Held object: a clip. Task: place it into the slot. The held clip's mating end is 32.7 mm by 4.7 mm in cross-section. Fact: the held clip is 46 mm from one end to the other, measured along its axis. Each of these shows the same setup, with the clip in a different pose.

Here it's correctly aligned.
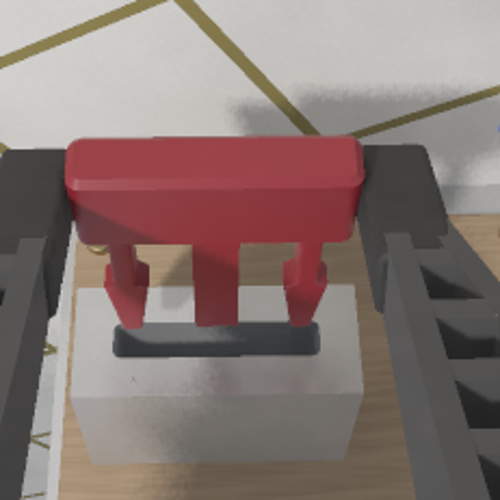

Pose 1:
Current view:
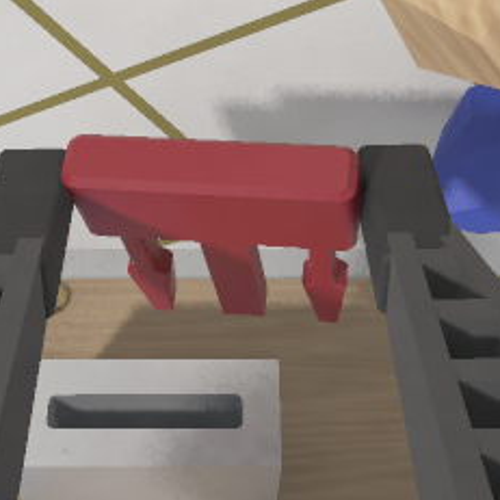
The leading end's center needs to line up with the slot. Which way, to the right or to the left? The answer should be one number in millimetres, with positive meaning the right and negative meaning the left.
-17.7

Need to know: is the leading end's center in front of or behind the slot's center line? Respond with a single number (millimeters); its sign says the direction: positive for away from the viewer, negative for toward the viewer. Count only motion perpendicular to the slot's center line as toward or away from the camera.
6.9

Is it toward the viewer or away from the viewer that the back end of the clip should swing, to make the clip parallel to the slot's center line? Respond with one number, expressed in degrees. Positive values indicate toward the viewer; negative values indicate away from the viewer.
-3
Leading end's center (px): (246, 301)

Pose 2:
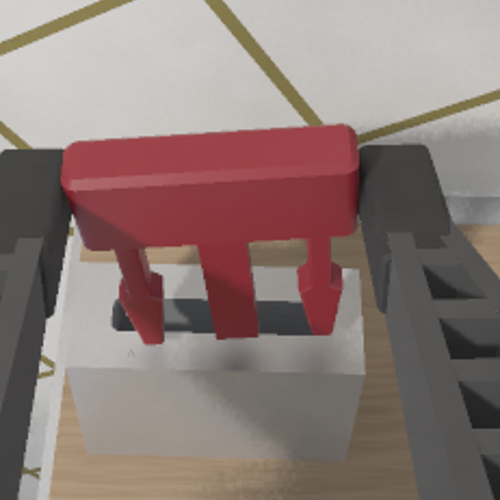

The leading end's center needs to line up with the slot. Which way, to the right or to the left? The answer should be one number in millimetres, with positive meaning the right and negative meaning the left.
-3.2

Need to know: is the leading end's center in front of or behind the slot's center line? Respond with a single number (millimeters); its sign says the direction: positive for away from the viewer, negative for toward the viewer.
-4.7

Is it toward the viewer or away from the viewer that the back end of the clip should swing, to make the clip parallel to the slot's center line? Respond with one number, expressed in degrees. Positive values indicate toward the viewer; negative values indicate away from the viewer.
-1
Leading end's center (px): (237, 326)

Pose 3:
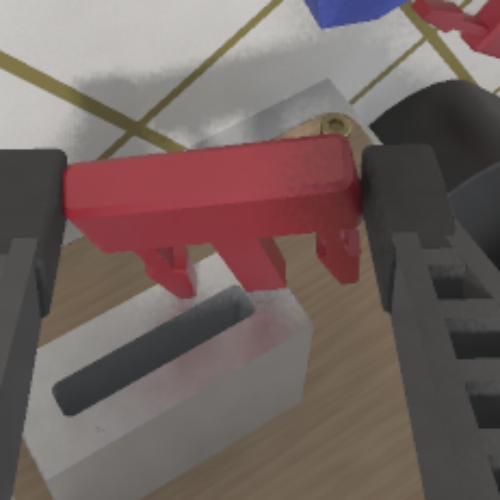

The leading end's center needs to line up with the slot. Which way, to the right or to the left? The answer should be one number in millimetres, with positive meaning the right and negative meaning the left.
-17.8

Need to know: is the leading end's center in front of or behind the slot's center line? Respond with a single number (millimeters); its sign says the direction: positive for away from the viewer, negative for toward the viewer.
10.1

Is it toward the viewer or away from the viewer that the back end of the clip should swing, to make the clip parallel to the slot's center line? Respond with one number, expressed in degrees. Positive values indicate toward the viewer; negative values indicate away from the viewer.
-9
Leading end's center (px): (266, 277)

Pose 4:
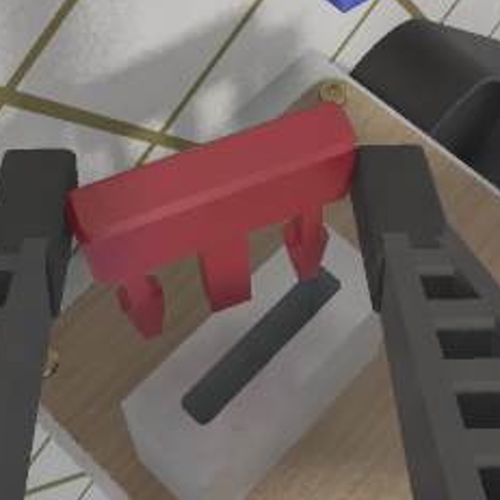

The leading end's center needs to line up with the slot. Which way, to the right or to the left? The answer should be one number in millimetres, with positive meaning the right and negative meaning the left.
5.7

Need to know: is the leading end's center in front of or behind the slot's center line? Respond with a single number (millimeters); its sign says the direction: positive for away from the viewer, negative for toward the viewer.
3.6

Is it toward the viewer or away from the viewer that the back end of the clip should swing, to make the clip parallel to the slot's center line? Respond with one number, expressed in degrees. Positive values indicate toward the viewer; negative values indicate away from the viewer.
-3
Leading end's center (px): (227, 294)

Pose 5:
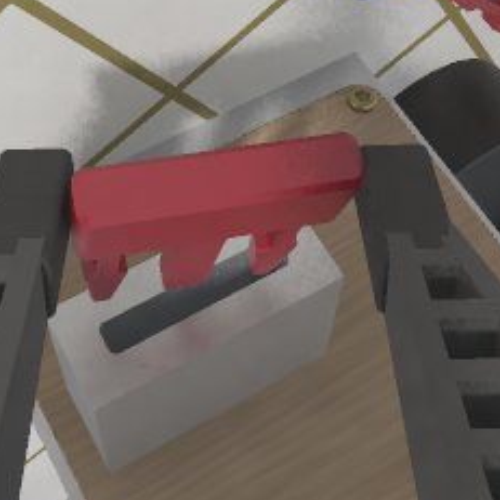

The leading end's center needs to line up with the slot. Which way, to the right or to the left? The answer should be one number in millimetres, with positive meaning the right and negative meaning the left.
2.4

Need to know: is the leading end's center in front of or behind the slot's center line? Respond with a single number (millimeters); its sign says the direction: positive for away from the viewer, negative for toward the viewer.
-0.3

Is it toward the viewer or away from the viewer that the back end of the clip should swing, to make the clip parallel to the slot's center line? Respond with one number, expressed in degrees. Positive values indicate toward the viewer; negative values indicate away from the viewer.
-11
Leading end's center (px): (180, 273)
